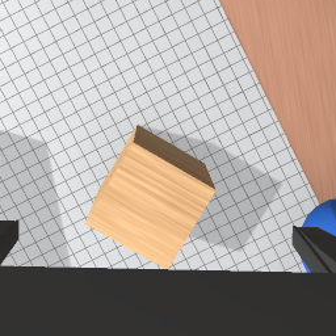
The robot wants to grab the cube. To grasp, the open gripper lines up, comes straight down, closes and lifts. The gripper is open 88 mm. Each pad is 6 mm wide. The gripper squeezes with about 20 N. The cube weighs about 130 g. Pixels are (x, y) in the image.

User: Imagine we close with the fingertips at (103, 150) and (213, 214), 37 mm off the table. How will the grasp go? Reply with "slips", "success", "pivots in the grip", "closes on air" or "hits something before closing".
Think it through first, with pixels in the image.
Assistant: Way in: clear.
The fingers overlap it by 23 mm from their tips.
Width at the pads: 60 mm
Once gripped, the pads press on it head-on.
Weight: about 130 g
Center of mass: (150, 190), 10 mm horizontally from the middle of where it's gripped
The pads can hold that.
Answer: success
